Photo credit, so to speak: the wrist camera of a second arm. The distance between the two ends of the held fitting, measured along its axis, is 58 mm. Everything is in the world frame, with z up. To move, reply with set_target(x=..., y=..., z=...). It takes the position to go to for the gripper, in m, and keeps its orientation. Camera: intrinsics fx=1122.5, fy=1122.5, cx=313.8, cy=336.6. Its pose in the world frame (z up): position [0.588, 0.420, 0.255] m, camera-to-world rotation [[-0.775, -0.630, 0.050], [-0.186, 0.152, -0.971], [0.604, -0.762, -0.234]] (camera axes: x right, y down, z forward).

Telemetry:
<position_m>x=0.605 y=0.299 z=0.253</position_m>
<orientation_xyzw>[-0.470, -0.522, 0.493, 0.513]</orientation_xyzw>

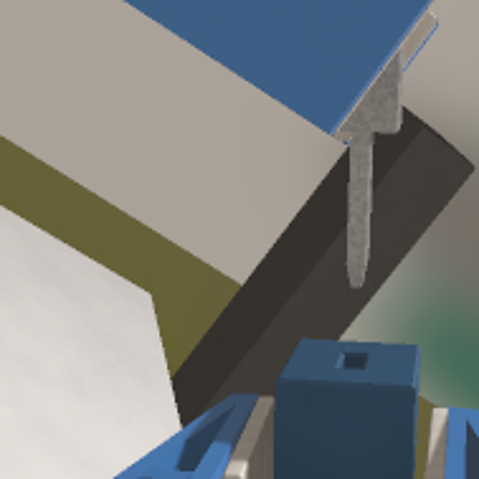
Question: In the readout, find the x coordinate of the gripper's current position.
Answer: 0.605

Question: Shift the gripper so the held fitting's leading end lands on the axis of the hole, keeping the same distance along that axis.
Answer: set_target(x=0.605, y=0.302, z=0.253)
